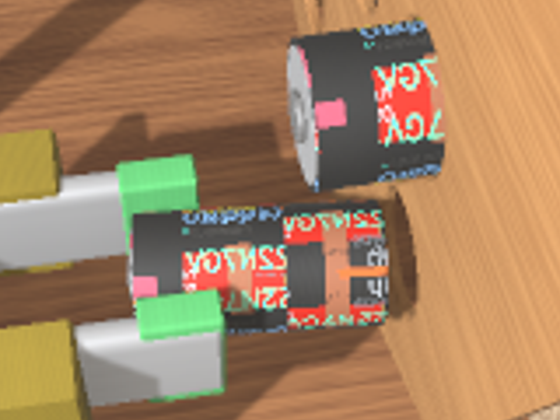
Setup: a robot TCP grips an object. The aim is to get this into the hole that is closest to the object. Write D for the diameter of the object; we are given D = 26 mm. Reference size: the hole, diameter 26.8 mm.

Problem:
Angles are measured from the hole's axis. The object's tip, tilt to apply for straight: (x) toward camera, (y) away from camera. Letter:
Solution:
y
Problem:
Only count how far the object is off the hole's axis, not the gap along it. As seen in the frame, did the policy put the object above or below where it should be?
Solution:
Below
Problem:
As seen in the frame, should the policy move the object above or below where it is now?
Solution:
Above
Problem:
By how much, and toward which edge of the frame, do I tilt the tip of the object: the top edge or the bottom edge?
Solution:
5° toward the top edge
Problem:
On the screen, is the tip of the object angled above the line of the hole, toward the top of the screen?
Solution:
No
